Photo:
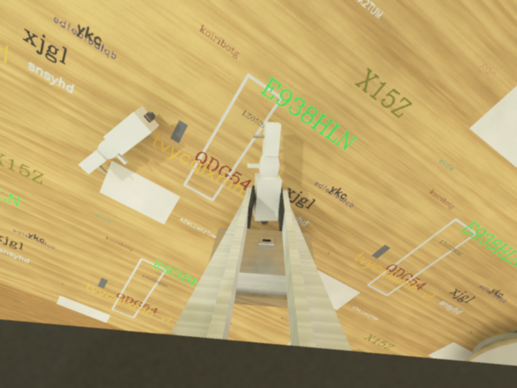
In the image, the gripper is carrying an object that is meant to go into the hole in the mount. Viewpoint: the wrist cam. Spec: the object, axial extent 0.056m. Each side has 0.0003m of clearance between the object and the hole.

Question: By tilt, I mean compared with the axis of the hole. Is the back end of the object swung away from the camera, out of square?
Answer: Yes

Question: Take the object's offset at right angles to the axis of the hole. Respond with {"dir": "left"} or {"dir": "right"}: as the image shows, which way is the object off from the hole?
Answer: {"dir": "left"}

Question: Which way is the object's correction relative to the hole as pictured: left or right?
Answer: Right
